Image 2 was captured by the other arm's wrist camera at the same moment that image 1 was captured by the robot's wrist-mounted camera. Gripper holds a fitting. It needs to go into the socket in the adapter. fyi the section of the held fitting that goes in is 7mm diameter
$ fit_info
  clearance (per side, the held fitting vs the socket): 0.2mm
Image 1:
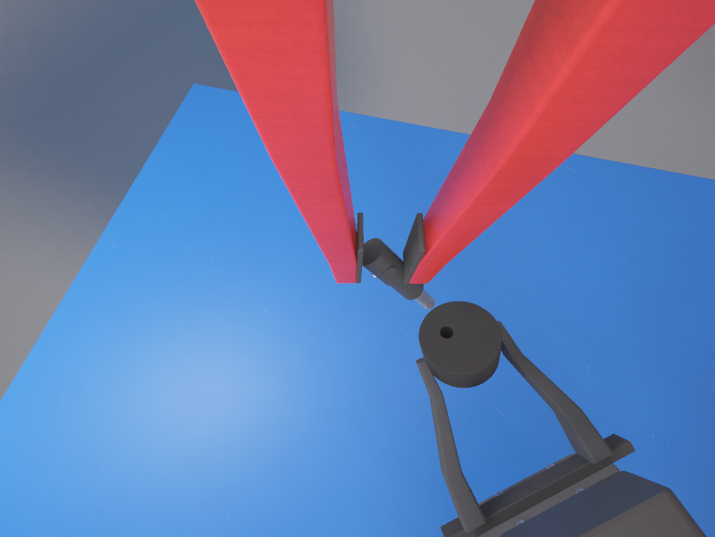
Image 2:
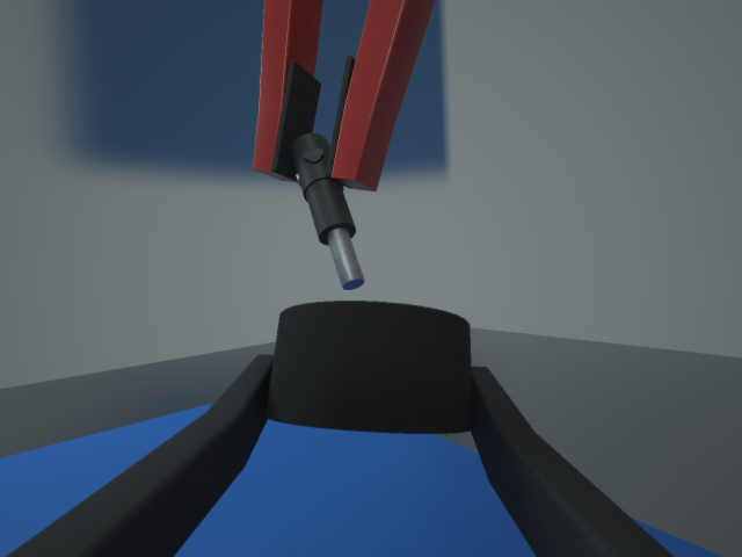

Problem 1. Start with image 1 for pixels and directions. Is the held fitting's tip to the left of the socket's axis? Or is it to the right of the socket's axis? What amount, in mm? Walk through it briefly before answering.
Leading end at (429, 303), socket at (446, 332)
Gap along the axis ≈ 14.0 mm
Pushed straight in, it lands at (432, 316)
Its miss has a component of 12.1 px to the left
Scale that way ≈ 1.83 px/mm
Offset = 12.1 / 1.83 = 6.6 mm
So: 6.6 mm left

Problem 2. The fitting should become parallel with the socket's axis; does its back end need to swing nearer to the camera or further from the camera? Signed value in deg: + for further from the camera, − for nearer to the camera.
1

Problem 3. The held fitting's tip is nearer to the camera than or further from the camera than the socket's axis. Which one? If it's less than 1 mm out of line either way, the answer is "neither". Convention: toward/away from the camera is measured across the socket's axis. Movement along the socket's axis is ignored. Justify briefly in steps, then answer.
Image 1: leading end at (429, 303), socket at (446, 332)
Image 2: leading end at (353, 284), socket at (355, 325)
Let g be the gap along the axis, d the offset away from image 1's camera, and s the offset to the right in image 1
s ≈ -6.6 mm
In image 1 it looks 15.7 mm out along the axis: 0.44 g + 0.9 d + 0.03 s = 15.7
In image 2 it looks 11.7 mm out along the axis: 0.99 g - 0.15 d + 0.07 s = 11.7
Solving: g = 13.9 mm, d = 10.9 mm
So: Further

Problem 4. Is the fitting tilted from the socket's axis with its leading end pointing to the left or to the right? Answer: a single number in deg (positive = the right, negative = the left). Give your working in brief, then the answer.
Leading end at (429, 303)
50 mm back along its center line: (376, 257)
If it were straight, that would be at (417, 243)
The difference has a component of 42.9 px to the left
At about 2.31 px/mm, that's 42.9 / 2.31 = 18.6 mm
Its back end leans asin(18.6 / 50) = 22° that way, so its leading end points to the right
So: 22
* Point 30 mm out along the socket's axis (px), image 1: (442, 303)
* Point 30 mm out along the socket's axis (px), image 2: (363, 215)
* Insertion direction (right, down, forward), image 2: [-0.05, 0.95, -0.30]
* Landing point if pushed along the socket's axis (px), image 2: (350, 332)
